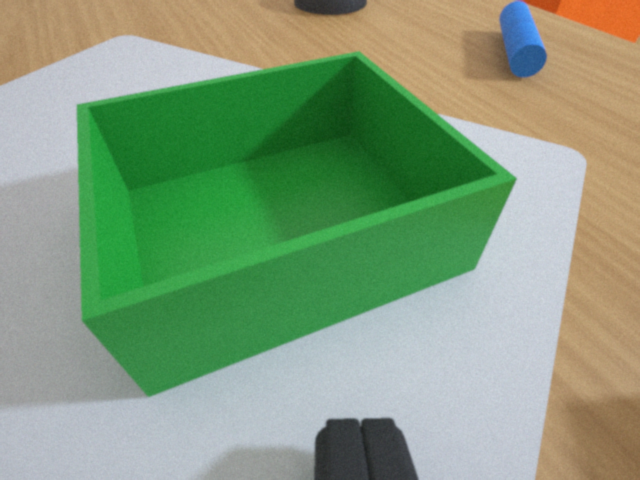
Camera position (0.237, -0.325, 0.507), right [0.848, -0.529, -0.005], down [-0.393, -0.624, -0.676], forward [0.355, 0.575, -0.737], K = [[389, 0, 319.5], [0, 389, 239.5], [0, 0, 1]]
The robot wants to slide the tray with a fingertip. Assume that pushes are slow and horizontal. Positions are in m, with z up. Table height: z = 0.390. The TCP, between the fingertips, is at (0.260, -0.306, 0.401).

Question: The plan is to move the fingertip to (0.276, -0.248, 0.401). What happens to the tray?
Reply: It slides along with almost no turn.
